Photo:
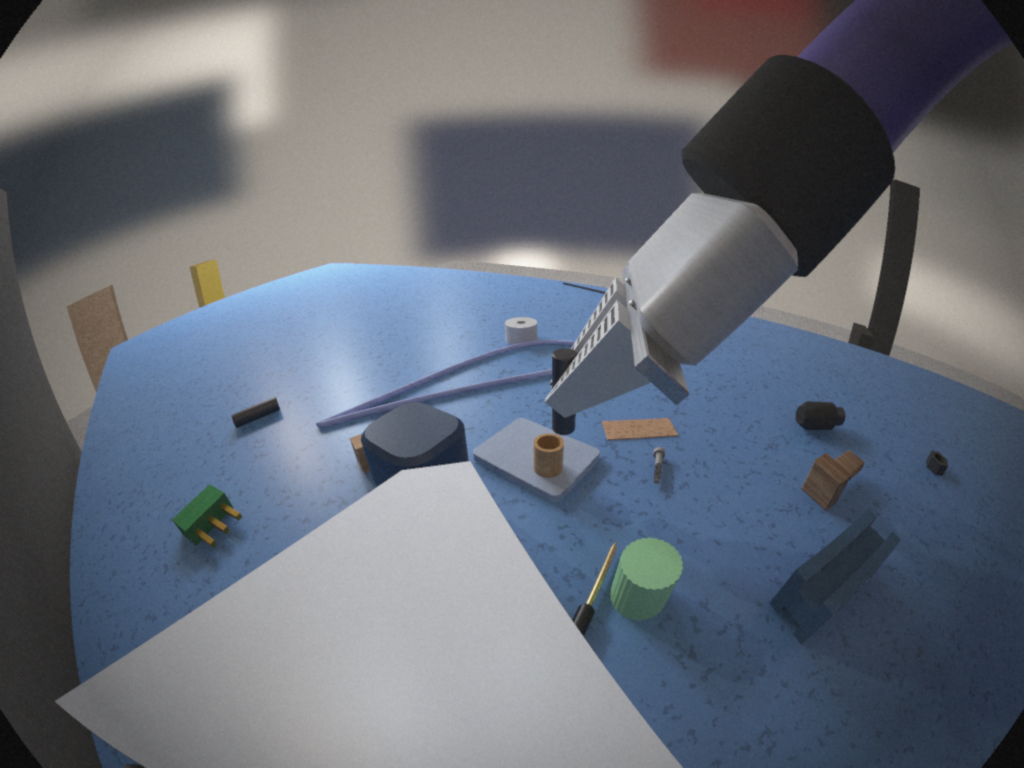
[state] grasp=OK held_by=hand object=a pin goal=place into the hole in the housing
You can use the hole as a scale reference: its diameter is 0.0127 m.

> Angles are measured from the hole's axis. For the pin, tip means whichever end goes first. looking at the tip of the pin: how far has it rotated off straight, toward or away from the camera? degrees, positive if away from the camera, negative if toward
+2°
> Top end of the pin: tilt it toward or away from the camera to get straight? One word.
away
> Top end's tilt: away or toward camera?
toward
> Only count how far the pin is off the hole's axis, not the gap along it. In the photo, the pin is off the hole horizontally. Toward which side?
The right side
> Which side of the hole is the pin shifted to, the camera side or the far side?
The far side, 1.5 mm.
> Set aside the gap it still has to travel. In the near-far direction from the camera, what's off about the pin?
It's too far from the camera.
